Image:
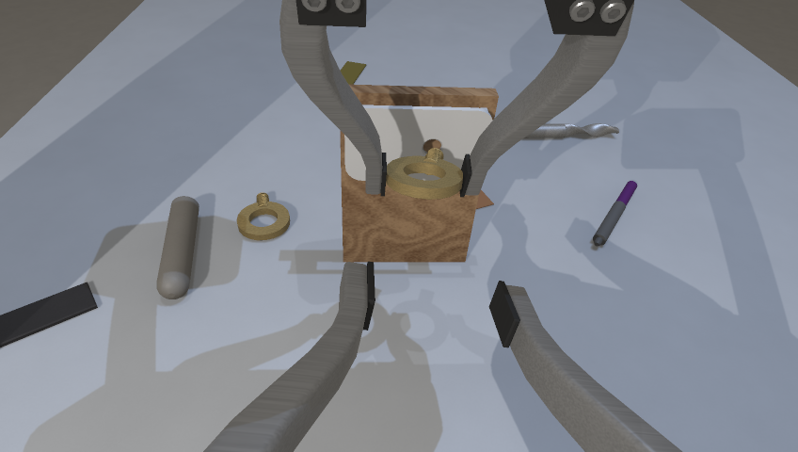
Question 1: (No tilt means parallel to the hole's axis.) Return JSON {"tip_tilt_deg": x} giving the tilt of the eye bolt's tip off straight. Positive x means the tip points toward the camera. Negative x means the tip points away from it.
{"tip_tilt_deg": -16}
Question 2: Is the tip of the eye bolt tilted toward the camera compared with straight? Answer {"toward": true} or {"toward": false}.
{"toward": false}
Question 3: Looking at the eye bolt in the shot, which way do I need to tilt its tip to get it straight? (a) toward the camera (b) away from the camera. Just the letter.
a
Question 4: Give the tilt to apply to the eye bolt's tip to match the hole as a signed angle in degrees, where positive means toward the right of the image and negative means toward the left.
-15°
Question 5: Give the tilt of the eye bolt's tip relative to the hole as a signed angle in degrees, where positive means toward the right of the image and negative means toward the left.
+15°
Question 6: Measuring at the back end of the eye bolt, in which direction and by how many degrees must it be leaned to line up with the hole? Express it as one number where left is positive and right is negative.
-15°
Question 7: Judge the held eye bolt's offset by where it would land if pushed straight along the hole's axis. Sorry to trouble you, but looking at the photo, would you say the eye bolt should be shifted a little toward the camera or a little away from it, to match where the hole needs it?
away
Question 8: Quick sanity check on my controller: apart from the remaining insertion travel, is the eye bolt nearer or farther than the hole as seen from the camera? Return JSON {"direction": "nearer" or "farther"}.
{"direction": "nearer"}
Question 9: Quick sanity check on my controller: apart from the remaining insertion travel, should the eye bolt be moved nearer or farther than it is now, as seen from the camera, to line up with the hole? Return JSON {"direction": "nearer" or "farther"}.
{"direction": "farther"}
